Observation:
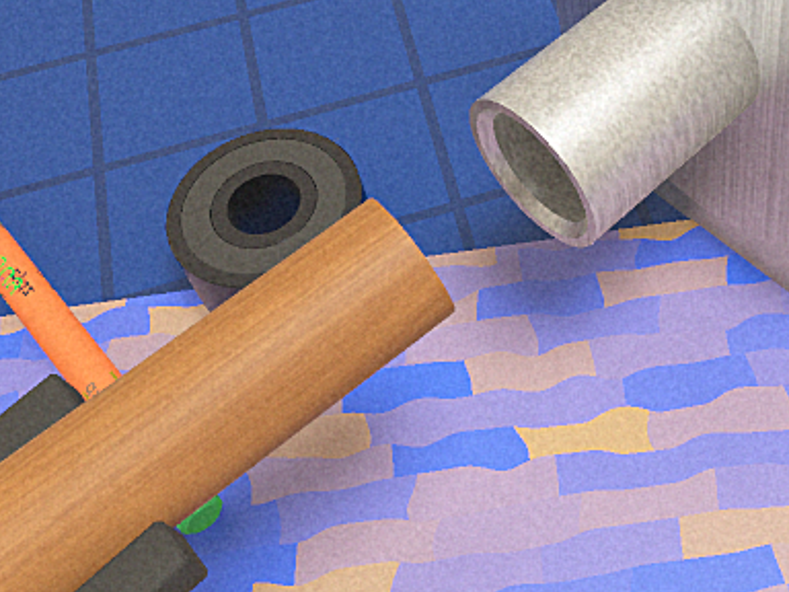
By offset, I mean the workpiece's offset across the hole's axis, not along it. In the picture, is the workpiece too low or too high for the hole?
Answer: It's too high in the picture.
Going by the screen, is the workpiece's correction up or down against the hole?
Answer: The correction is down on the screen.
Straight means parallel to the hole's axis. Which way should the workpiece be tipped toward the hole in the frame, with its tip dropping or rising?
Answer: rising
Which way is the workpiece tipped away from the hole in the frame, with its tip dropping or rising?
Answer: dropping
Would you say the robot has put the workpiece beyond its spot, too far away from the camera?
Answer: No
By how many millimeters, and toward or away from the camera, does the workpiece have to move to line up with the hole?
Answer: 16.2 mm away from the camera.
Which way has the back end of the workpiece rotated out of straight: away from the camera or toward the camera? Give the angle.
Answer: Away from the camera, 7°
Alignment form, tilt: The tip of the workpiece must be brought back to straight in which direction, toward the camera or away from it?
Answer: The tip must be brought back 7° away from the camera.
